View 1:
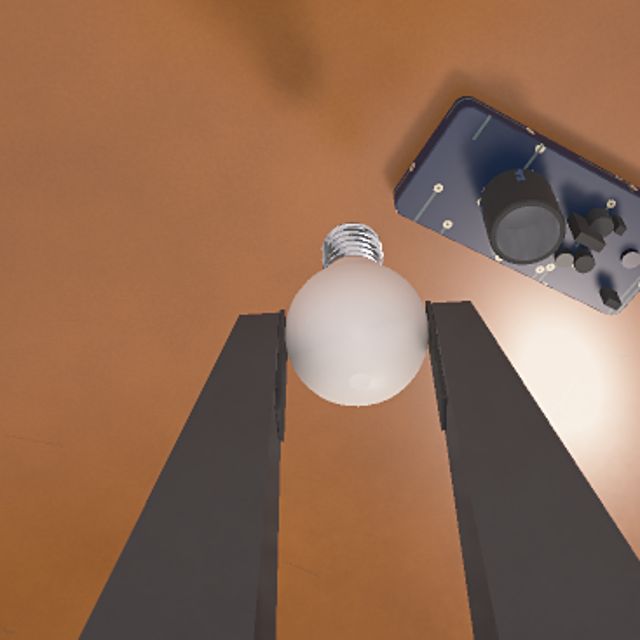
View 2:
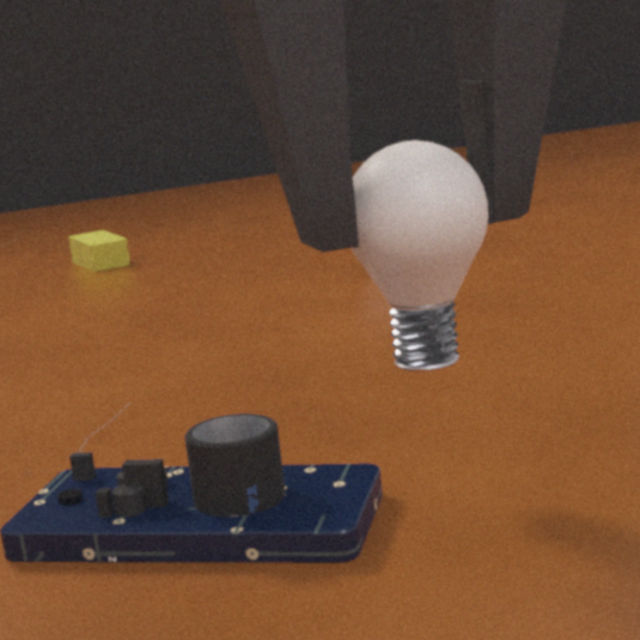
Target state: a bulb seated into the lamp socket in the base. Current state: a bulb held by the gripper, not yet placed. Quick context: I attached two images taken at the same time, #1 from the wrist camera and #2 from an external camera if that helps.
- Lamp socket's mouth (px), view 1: (527, 233)
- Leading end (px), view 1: (352, 245)
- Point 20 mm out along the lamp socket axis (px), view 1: (547, 292)
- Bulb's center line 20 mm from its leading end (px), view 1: (355, 308)
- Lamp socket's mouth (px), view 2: (231, 428)
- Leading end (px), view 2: (426, 362)
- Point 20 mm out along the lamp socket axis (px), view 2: (216, 317)
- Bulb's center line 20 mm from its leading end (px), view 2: (418, 253)
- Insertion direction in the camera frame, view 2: [0.10, 0.95, 0.28]
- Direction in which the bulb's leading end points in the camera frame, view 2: [0.10, 0.95, 0.28]
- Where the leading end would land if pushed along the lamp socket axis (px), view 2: (428, 391)
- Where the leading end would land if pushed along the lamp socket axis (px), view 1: (351, 230)
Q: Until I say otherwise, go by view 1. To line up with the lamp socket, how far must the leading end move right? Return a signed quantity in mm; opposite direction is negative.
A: 35.5
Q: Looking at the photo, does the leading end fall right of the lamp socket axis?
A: No
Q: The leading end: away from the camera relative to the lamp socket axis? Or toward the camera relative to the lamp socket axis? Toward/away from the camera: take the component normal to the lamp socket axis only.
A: Toward
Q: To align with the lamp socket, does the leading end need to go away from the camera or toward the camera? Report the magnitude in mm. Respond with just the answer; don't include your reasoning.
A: Away, 9.5 mm
